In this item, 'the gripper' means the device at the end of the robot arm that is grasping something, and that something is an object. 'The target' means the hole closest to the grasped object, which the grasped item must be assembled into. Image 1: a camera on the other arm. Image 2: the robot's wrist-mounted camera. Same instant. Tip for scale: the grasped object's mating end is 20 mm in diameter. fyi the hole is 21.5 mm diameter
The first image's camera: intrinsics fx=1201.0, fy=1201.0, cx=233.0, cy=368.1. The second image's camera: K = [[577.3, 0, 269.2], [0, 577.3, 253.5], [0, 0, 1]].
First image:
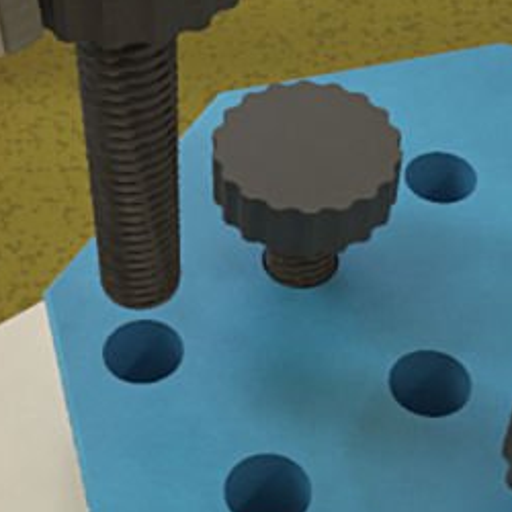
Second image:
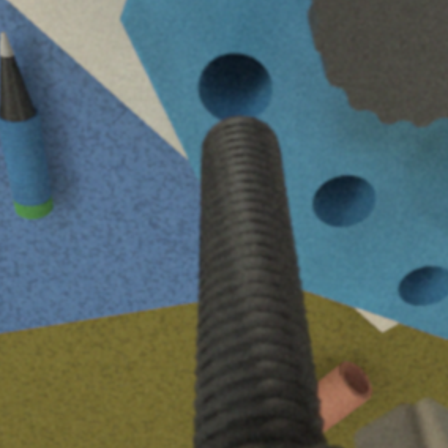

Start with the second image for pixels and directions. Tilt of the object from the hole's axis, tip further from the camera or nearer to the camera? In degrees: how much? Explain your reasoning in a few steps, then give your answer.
If it were straight, the object would be seen about 30° from end-on
It's seen about 33° from end-on
Its back end leans 33 - 30 = 3° further from the camera, so its tip points nearer to the camera
Answer: 3° nearer
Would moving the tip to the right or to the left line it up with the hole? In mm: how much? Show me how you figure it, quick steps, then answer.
Tip at (240, 149), hole at (235, 89)
Gap along the axis ≈ 30.8 mm
Pushed straight in, it lands at (241, 94)
Its miss has a component of 5.5 px to the right
Scale that way ≈ 3.49 px/mm
Offset = 5.5 / 3.49 = 1.6 mm
Answer: 1.6 mm left
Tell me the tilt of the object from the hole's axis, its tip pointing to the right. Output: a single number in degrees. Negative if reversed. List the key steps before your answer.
Tip at (240, 149)
50 mm back along its center line: (250, 297)
If it were straight, that would be at (240, 290)
The difference has a component of 9.7 px to the right
At about 5.45 px/mm, that's 9.7 / 5.45 = 1.8 mm
Its back end leans asin(1.8 / 50) = 2° that way, so its tip points to the left
Answer: -2
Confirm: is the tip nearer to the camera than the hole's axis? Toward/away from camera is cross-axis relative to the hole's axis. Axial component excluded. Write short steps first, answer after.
The second image: tip at (240, 149), hole at (235, 89)
The first image: tip at (140, 279), hole at (143, 351)
Let g be the gap along the axis, d the offset away from the second image's camera, and s the offset to the right in the second image
s ≈ 1.6 mm
In the second image it looks 14.2 mm out along the axis: 0.42 g + 0.91 d - 0.01 s = 14.2
In the first image it looks 17.3 mm out along the axis: 0.61 g - 0.77 d - 0.19 s = 17.3
Solving: g = 30.7 mm, d = 1.5 mm
Answer: No
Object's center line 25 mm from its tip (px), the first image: (136, 210)
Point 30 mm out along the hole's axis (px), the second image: (234, 142)
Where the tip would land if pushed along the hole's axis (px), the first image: (148, 355)
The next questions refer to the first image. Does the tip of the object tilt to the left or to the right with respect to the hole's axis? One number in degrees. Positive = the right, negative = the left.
-1
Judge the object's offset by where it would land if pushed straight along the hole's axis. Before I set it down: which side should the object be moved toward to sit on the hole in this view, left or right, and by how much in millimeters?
Left, 1.2 millimeters
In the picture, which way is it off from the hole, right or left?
right
